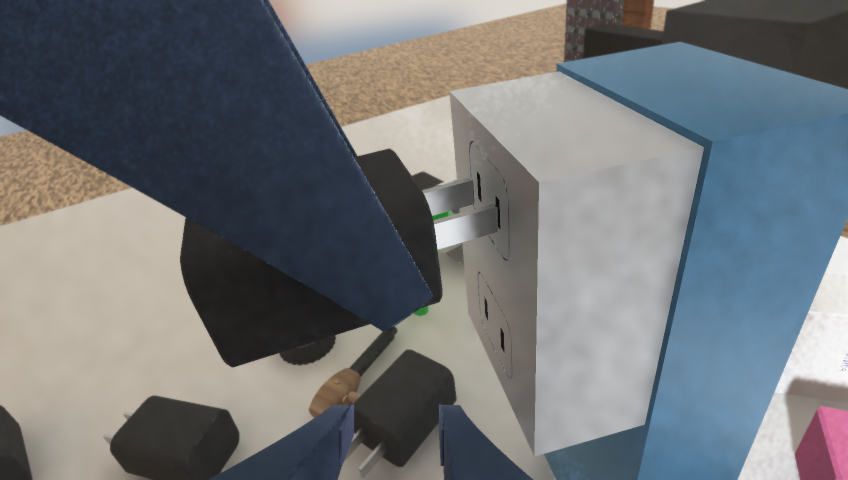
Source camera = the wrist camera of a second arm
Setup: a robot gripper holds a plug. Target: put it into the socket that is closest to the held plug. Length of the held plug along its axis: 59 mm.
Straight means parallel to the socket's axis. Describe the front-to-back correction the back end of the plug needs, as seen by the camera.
Leaning away from the camera
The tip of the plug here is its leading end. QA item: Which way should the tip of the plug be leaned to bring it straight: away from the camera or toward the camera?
The tip should be leaned 4.2° toward the camera.
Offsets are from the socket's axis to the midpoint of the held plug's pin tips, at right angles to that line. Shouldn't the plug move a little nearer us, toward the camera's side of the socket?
No
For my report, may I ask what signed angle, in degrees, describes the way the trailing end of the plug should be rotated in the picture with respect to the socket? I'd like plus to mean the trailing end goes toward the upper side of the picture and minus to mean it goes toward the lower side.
+3.3°
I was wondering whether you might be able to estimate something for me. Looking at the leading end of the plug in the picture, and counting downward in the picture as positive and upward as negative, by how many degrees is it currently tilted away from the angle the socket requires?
-3.3°
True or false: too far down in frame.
True
